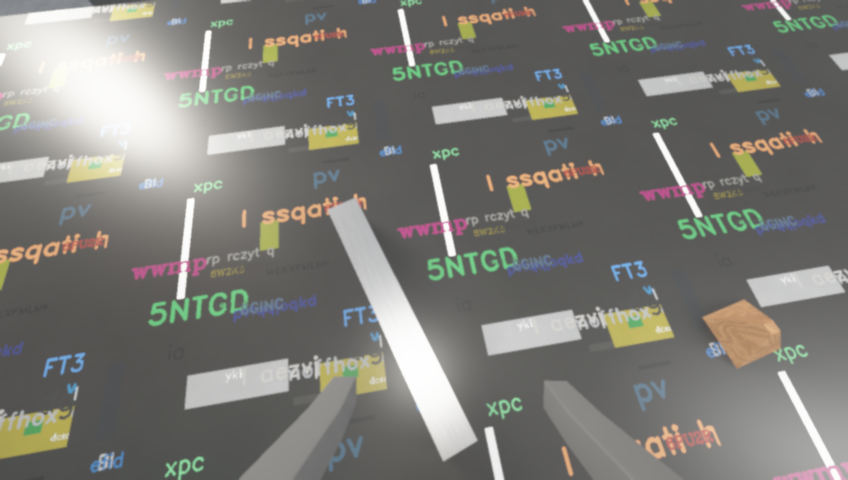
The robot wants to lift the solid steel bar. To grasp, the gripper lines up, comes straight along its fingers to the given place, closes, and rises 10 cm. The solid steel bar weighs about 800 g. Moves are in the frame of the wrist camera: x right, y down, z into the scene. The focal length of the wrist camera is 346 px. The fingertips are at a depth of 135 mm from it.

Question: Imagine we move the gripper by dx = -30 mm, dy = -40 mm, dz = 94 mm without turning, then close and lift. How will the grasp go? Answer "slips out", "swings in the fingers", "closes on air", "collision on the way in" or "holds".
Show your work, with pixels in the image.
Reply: Open fingertips: [339, 268] and [449, 270]
Their height above the table: 19 mm
Way in: clear.
The fingers overlap it by 16 mm from their tips.
Width at the pads: 28 mm
Once gripped, the pads press on it about 25° from head-on.
Weight: about 800 g
Center of mass: [395, 315]
That's more twist than the pads can resist.
Answer: swings in the fingers
